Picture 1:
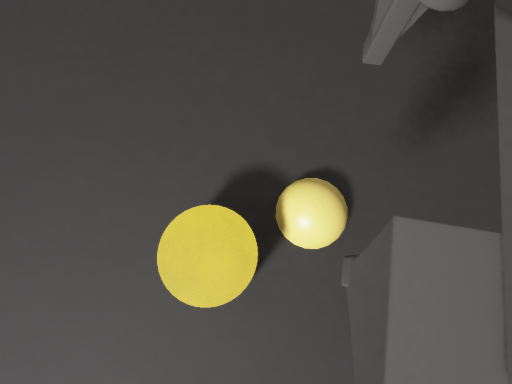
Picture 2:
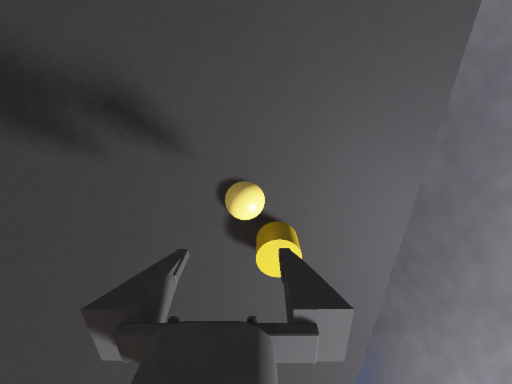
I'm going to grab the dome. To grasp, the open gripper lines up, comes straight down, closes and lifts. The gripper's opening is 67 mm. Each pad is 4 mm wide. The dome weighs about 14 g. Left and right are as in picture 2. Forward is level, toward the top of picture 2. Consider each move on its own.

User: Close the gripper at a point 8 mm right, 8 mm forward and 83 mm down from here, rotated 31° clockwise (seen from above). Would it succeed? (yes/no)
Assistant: no

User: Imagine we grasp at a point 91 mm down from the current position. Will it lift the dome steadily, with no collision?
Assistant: Yes.

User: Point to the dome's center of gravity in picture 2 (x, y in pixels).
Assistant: [244, 203]

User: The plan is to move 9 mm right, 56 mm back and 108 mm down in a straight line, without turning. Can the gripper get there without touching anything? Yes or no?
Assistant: No
